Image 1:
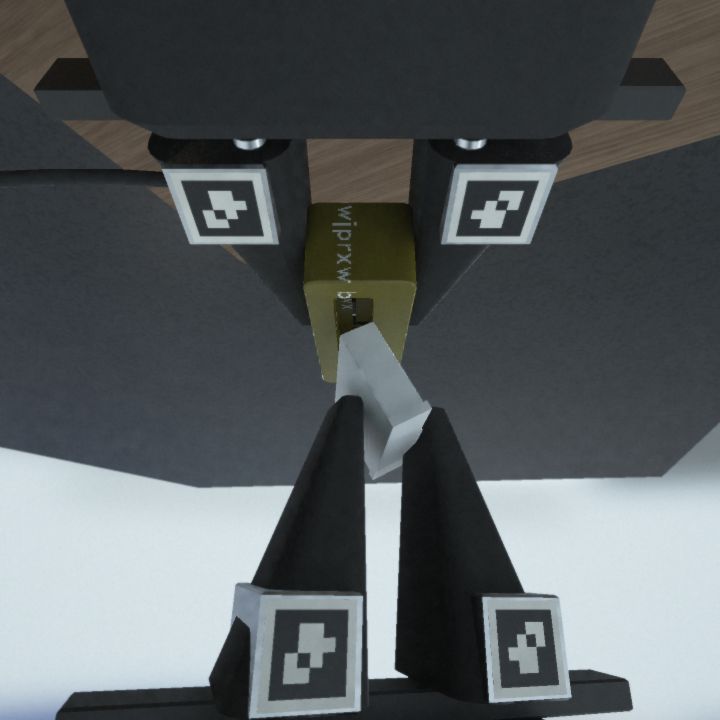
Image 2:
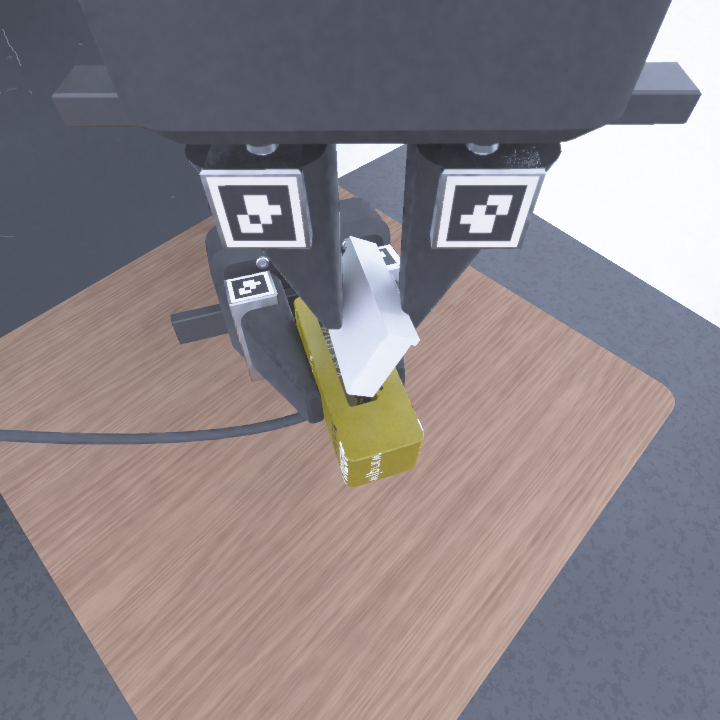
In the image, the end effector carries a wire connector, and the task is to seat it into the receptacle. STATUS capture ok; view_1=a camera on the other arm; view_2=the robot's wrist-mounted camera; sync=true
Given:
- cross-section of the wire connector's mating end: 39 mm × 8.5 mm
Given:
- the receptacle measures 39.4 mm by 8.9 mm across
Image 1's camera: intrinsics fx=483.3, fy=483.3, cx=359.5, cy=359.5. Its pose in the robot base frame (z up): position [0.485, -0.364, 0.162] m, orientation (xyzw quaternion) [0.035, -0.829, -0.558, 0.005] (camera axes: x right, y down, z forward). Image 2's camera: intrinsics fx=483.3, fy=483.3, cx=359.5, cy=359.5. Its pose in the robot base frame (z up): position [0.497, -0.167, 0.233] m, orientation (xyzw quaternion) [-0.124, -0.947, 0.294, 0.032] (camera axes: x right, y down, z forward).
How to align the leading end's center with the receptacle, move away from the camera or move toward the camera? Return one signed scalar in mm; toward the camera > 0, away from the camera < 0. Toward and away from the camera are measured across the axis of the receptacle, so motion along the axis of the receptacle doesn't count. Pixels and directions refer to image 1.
3.1
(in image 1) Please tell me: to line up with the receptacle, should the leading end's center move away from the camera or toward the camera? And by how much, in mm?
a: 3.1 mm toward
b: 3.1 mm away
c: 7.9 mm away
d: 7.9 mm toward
a
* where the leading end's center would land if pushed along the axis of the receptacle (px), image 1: [351, 341]
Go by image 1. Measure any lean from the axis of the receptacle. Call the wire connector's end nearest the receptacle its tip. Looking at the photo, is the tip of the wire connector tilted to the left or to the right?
To the left.
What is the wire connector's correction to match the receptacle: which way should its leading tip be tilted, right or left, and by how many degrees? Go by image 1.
Right, 28 degrees
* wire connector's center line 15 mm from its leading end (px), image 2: [367, 307]
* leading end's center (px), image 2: [344, 344]
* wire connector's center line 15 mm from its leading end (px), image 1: [380, 418]
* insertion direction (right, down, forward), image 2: [-0.02, 0.57, 0.82]
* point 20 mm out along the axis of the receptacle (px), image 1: [354, 413]
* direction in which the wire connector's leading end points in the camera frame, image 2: [-0.44, 0.67, 0.60]
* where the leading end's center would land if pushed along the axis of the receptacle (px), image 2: [344, 359]
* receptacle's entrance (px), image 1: [354, 336]
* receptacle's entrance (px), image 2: [344, 350]
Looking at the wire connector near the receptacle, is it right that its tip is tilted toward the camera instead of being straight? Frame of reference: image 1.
No
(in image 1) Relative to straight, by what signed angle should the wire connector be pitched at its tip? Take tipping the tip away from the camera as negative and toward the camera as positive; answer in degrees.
+5°
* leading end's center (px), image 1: [351, 368]
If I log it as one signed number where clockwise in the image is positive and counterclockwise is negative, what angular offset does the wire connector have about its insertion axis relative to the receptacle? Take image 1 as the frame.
6°
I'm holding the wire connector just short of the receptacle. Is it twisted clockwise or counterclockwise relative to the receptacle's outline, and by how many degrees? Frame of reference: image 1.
Clockwise, 6 degrees.
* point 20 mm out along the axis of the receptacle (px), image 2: [343, 308]
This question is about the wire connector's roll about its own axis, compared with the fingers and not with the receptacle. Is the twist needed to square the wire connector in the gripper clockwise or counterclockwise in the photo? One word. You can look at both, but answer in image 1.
clockwise
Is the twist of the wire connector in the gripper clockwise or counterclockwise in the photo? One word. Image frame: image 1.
counterclockwise
